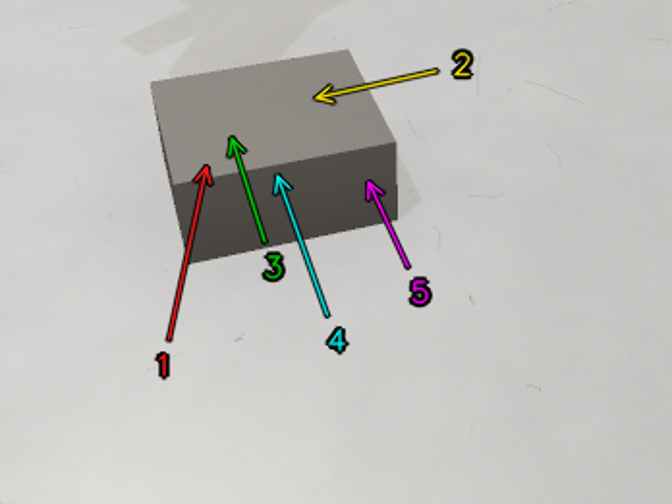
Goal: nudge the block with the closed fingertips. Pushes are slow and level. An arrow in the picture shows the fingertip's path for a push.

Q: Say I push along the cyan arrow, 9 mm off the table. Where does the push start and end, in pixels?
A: From (327, 315) to (277, 176)

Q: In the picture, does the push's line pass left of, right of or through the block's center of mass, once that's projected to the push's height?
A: Through it

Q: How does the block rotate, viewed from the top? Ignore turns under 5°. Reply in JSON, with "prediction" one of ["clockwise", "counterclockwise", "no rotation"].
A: {"prediction": "no rotation"}
